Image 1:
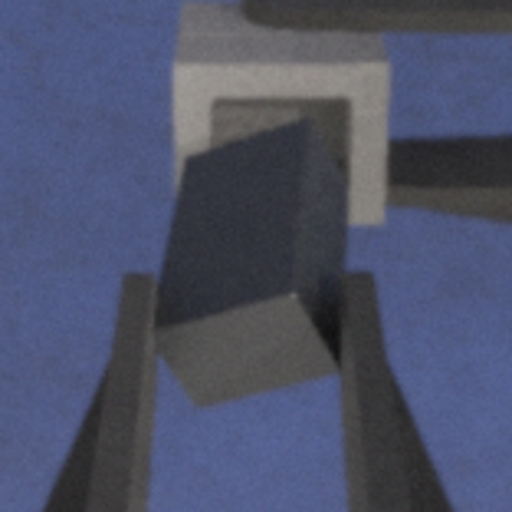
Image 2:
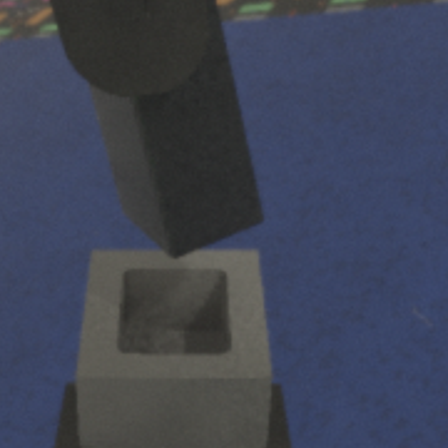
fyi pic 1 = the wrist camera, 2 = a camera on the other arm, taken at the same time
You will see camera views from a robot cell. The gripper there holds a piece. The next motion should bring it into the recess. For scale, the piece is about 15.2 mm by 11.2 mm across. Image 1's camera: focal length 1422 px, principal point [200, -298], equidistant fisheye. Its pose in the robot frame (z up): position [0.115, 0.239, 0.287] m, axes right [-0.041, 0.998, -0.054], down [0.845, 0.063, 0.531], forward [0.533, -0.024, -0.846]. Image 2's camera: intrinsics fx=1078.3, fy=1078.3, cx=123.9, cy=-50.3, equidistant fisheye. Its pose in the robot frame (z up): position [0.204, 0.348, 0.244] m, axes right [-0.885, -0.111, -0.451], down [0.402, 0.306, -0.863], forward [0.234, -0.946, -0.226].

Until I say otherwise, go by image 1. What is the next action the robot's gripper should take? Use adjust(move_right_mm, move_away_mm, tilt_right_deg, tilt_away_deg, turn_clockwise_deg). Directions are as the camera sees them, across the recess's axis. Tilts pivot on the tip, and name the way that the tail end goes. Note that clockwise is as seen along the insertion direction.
adjust(1.7, 1.8, 6, -13, 25)
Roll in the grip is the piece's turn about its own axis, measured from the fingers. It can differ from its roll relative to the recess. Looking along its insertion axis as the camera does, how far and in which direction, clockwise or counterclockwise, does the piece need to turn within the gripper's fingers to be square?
It needs to turn 25.2° clockwise in the fingers.
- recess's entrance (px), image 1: [281, 146]
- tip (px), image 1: [267, 174]
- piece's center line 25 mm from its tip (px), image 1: [246, 333]
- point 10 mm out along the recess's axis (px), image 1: [283, 183]
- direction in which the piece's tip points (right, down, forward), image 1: [0.12, -0.32, 0.94]
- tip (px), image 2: [191, 217]
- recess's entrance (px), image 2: [174, 309]
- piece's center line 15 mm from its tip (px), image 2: [161, 94]
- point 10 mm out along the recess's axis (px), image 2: [175, 237]
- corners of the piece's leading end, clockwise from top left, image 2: [121, 212], [206, 179], [267, 221], [173, 260]
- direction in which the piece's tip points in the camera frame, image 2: [0.23, 0.95, 0.20]
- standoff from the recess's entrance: 11.6 mm
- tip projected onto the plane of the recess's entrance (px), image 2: [189, 300]
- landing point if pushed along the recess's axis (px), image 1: [266, 133]
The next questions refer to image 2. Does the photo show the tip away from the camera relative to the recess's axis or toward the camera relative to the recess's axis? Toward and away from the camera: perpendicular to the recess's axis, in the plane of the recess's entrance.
away
